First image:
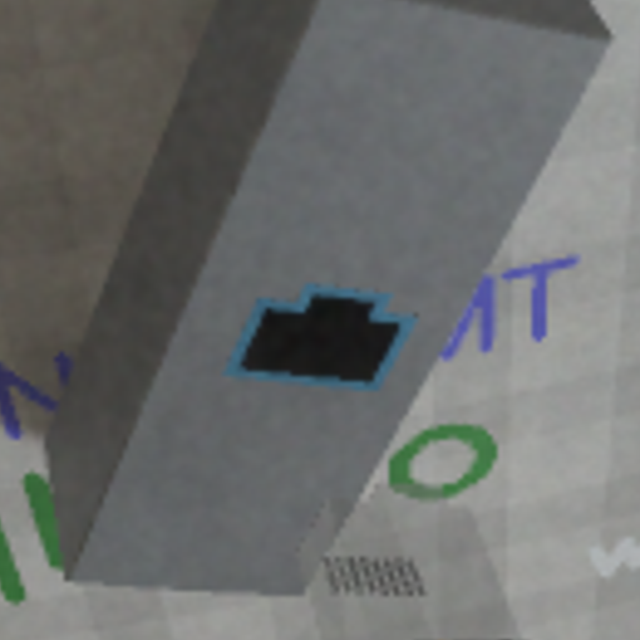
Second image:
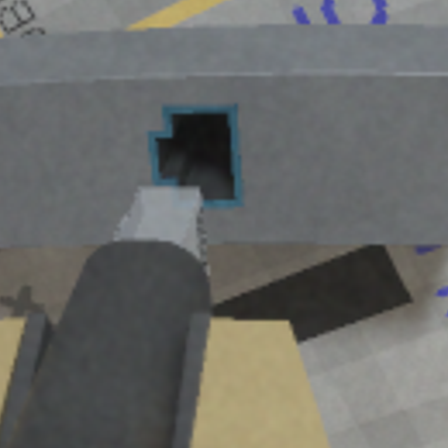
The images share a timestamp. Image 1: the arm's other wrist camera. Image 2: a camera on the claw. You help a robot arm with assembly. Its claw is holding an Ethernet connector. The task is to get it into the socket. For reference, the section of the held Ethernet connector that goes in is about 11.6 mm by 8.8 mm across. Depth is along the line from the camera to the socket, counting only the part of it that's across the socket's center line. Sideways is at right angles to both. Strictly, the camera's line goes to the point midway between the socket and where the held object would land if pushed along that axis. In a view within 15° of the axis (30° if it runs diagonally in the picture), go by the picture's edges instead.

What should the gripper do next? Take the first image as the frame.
It's lined up and straight, so push it straight in.
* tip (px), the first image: (382, 527)
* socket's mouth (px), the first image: (320, 346)
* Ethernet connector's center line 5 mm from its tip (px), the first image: (399, 579)
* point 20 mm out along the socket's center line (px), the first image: (382, 531)
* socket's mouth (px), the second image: (203, 157)
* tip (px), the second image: (175, 233)
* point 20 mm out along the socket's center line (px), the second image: (174, 235)
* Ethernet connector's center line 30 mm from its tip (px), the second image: (119, 401)
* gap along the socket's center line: 19.6 mm
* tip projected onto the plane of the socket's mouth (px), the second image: (203, 156)
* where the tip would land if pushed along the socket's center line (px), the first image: (321, 346)
